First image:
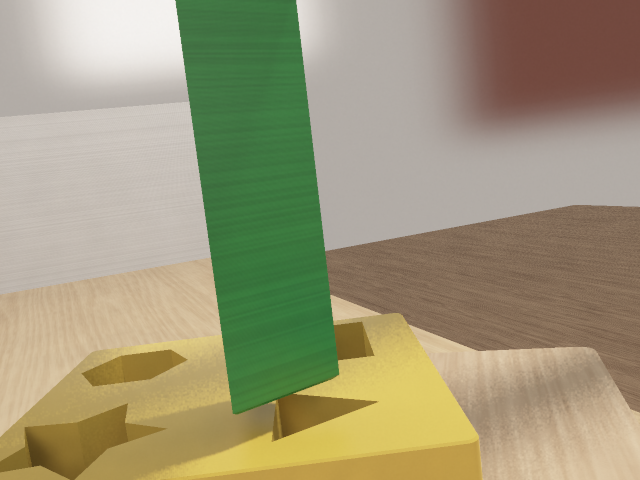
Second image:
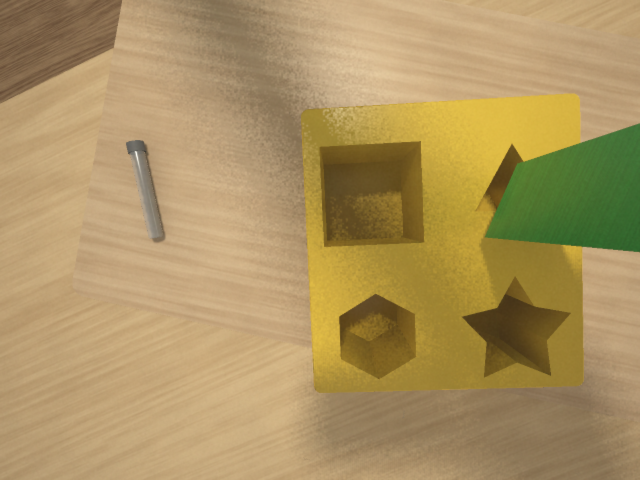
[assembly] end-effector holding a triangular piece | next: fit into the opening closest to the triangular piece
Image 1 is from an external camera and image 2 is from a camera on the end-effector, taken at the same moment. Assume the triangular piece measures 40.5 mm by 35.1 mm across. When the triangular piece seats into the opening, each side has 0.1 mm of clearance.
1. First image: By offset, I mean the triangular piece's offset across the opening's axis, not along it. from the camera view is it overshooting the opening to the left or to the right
to the left
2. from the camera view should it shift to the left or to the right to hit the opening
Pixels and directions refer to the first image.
to the right
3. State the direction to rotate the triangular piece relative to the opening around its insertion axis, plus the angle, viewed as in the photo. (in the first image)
clockwise, 4.6°
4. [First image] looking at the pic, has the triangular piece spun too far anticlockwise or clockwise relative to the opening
anticlockwise
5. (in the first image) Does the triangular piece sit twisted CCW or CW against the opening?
It sits twisted 4.6° CCW.
